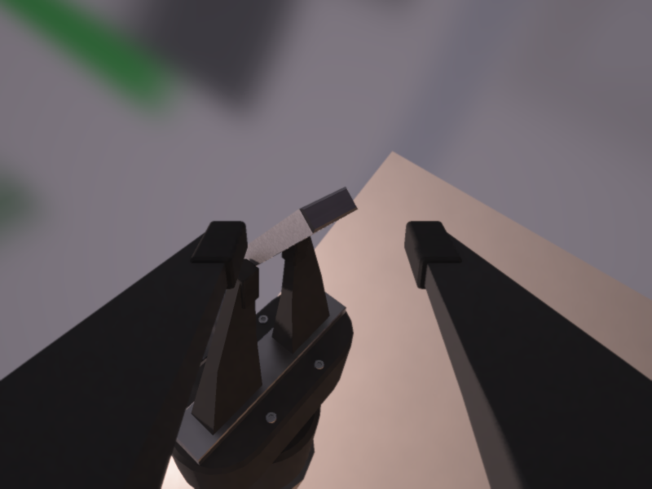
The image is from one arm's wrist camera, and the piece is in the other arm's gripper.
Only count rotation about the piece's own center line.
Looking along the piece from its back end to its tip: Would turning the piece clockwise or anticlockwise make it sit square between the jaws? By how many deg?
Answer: 9 deg clockwise
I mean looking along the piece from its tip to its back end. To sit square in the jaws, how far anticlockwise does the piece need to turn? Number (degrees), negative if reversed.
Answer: +9
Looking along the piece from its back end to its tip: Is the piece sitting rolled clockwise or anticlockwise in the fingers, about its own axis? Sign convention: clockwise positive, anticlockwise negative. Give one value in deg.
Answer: -9
